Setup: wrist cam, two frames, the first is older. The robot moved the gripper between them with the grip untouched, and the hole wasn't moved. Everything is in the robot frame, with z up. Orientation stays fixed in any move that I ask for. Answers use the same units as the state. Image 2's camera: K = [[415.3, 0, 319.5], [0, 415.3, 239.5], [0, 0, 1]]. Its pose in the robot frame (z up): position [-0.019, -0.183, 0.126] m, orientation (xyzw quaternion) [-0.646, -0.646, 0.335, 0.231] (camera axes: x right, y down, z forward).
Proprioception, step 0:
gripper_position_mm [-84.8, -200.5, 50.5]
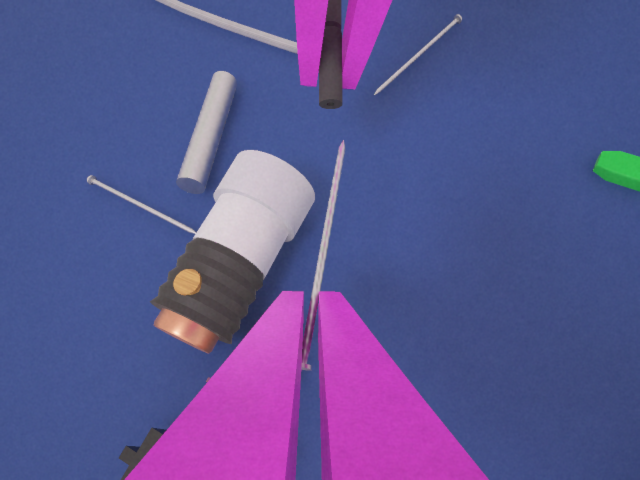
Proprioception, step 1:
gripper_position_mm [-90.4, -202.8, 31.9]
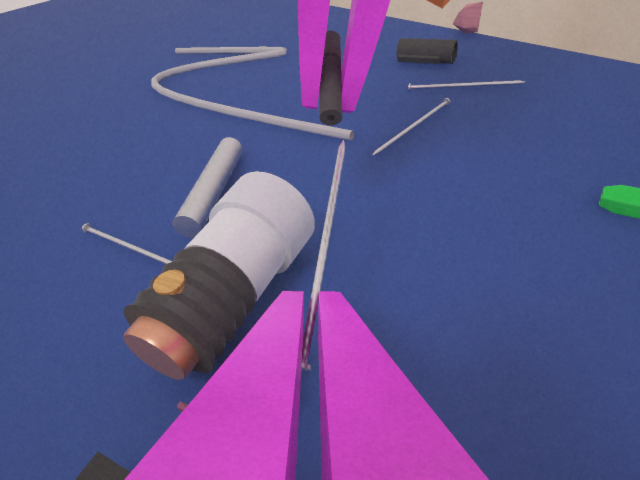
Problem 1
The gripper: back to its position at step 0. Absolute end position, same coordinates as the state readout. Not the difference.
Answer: [-84.8, -200.5, 50.5]
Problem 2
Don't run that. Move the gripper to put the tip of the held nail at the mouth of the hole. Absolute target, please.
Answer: [-106.8, -207.7, 32.3]
